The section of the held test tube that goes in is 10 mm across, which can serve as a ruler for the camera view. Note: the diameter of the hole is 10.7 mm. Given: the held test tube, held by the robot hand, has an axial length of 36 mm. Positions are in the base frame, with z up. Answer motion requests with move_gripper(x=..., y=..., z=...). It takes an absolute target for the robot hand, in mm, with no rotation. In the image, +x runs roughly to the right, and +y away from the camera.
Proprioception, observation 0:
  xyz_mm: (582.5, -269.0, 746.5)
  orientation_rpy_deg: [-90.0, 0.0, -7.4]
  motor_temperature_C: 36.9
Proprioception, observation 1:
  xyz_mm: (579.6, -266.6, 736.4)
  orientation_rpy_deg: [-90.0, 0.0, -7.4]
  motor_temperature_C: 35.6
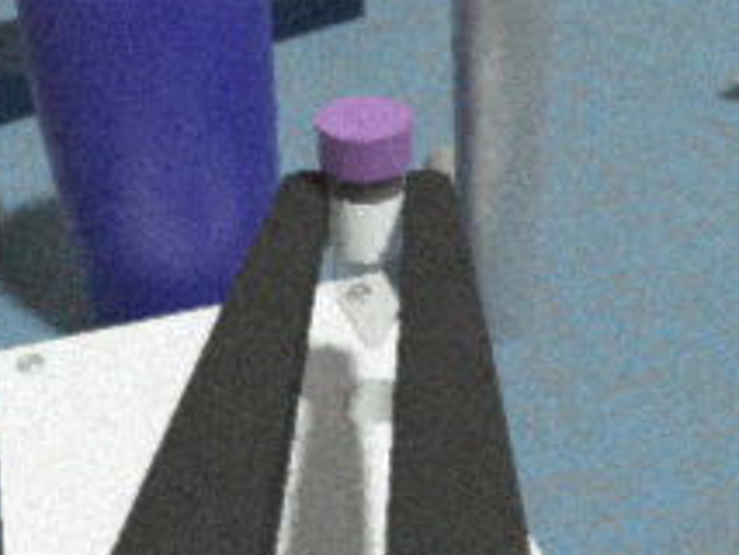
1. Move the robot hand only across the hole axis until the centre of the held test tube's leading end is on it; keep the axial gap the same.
move_gripper(x=580.1, y=-261.3, z=736.4)

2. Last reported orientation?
[-90.0, 0.0, -7.4]
